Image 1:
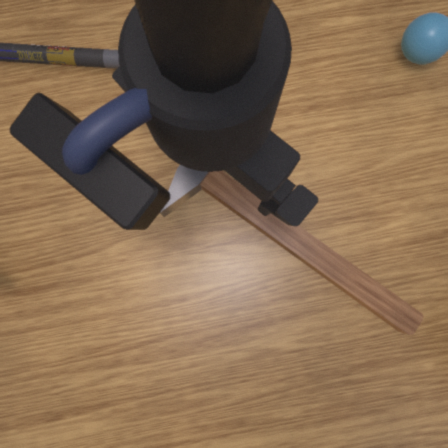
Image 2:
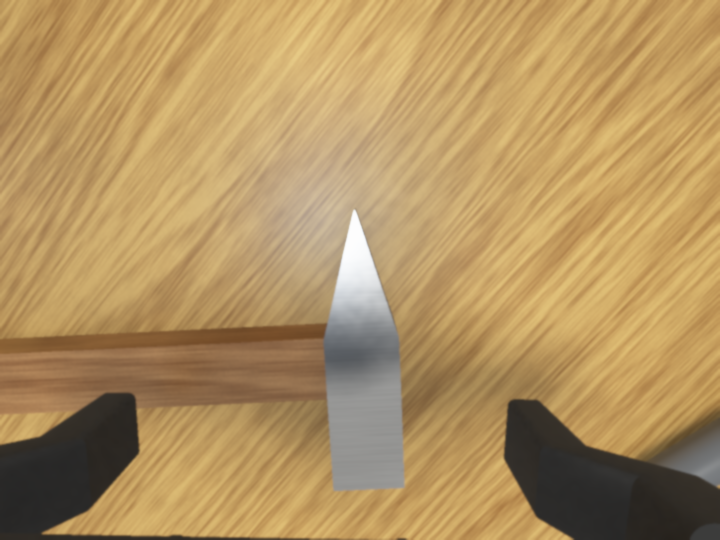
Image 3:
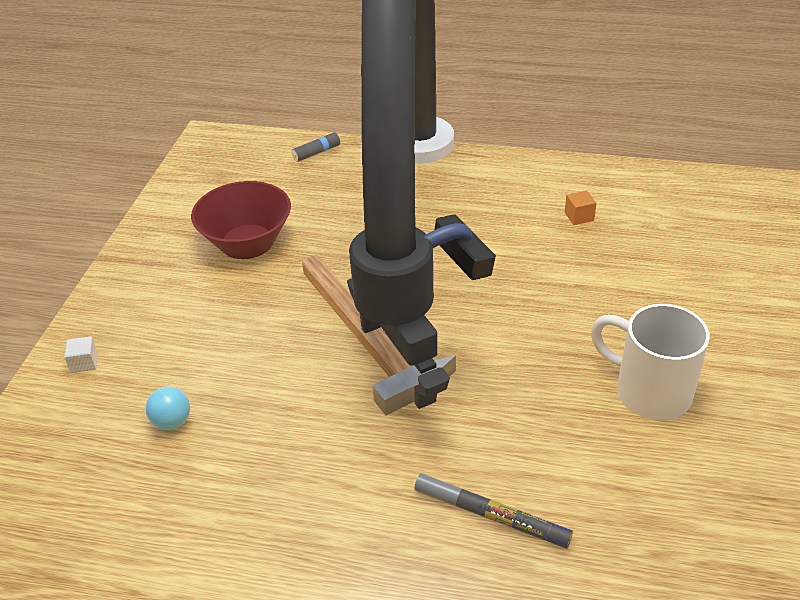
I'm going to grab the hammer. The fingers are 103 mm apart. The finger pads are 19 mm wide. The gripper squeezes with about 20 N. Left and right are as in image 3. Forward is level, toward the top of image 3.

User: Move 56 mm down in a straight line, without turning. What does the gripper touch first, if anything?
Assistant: The hammer
